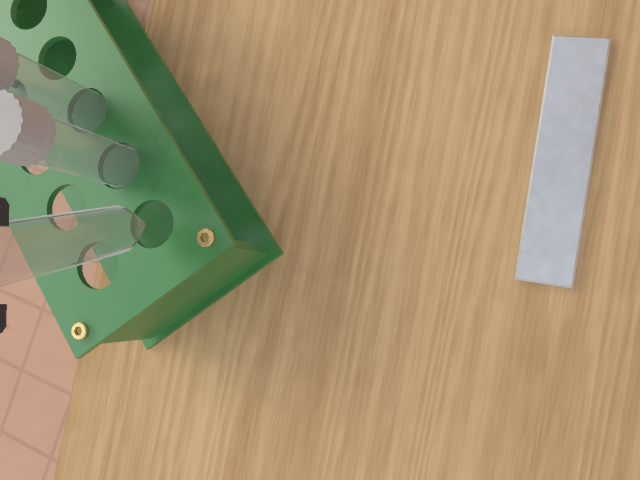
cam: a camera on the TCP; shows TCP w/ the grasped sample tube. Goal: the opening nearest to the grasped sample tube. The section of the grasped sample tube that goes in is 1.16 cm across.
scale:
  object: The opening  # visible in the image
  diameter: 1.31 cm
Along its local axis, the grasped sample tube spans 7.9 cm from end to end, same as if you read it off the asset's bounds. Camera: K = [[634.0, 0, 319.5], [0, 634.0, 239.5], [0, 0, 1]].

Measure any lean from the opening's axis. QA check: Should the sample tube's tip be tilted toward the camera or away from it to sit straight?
The tip should be tilted 5° toward the camera.

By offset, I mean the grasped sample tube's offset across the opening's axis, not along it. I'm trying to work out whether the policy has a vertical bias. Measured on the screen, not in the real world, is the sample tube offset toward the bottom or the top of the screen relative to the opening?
Bottom

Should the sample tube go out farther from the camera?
Yes

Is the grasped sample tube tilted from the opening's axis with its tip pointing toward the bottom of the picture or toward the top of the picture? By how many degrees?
Up, 12°
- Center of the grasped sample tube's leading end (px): [140, 224]
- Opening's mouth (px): [151, 223]
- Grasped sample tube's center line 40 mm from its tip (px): [34, 246]
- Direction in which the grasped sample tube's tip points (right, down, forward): [0.24, -0.13, 0.96]
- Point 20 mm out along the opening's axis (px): [106, 214]
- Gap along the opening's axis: 7 mm
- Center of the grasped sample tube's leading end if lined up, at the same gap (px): [136, 220]
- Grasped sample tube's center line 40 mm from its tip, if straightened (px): [26, 201]
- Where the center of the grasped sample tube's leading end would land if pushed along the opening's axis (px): [155, 227]
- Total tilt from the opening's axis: 13°
